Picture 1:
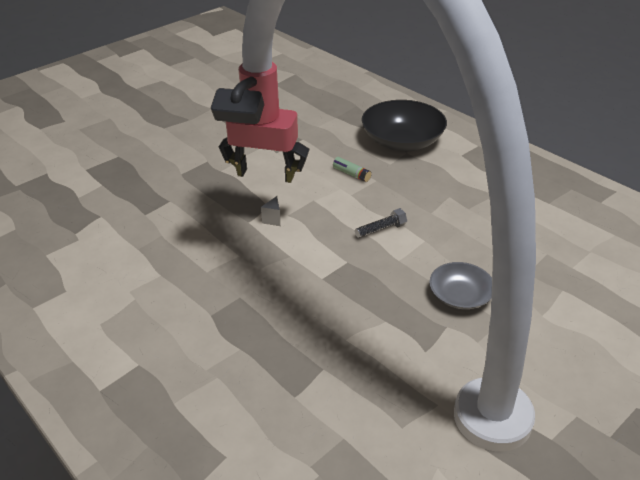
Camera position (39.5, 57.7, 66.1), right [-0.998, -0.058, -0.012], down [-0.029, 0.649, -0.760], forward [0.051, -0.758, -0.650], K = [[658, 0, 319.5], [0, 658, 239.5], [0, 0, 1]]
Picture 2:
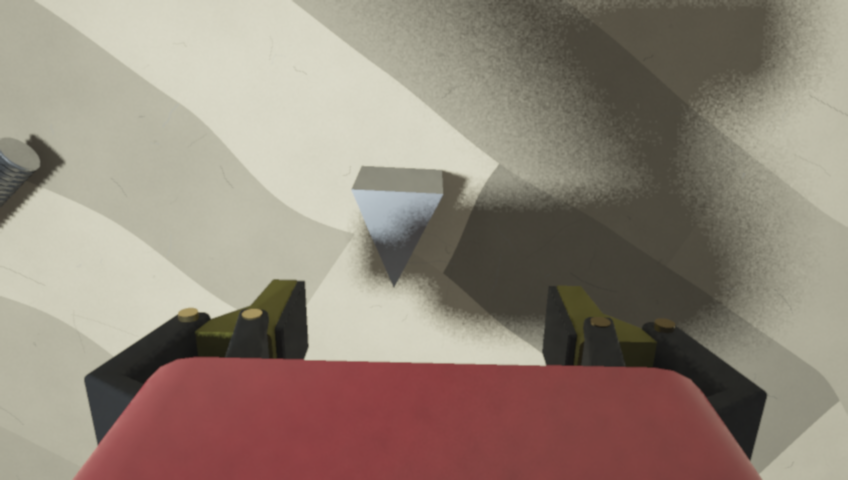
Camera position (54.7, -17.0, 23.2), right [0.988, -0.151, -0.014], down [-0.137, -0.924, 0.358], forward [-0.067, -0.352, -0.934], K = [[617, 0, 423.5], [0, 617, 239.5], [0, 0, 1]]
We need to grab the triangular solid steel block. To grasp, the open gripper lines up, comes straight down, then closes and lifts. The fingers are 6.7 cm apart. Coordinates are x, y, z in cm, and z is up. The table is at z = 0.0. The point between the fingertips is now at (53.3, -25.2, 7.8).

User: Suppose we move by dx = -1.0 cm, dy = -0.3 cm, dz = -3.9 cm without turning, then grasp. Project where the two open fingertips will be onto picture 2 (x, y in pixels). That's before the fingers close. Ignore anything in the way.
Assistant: (301, 271) and (496, 276)

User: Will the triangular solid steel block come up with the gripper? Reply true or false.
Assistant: false

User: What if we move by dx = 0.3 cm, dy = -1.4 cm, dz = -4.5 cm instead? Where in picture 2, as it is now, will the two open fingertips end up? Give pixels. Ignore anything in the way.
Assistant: (348, 288) and (536, 292)

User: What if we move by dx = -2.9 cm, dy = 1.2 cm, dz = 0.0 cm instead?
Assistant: (197, 288) and (438, 293)

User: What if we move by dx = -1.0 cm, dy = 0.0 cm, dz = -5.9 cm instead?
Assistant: (312, 242) and (491, 246)

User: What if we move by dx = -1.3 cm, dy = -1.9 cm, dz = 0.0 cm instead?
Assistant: (277, 377) and (504, 382)

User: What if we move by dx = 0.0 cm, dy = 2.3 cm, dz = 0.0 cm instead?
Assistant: (289, 237) and (537, 243)

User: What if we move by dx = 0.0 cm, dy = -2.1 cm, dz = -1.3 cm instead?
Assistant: (329, 354) and (543, 359)

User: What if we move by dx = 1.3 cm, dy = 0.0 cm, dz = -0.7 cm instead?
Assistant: (356, 297) and (586, 303)

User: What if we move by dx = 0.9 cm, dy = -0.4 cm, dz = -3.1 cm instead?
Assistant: (354, 276) and (557, 281)
